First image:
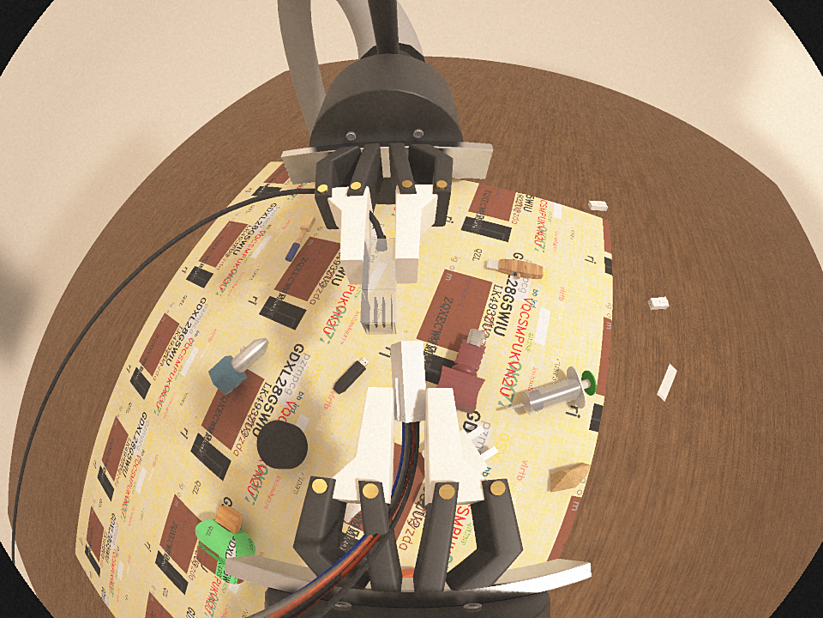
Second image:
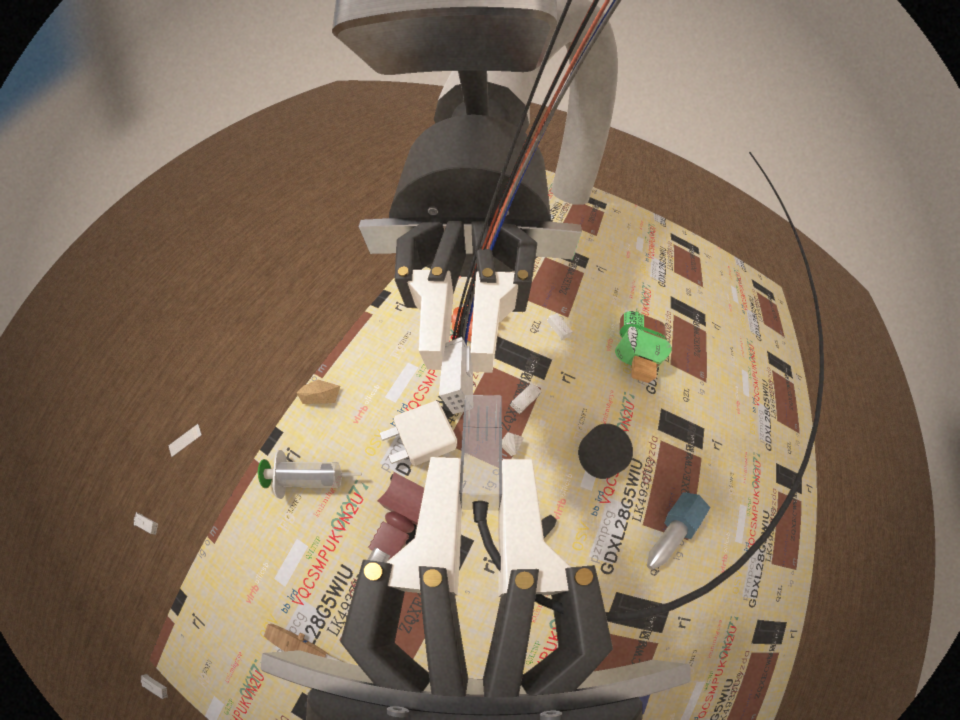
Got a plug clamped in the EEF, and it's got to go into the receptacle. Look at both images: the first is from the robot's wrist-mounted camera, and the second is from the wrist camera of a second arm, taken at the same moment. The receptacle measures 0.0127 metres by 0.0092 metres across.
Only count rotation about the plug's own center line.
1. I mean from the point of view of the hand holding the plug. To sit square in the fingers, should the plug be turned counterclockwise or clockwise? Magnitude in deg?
Counterclockwise, 23 degrees
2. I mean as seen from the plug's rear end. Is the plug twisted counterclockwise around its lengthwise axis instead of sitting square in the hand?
No
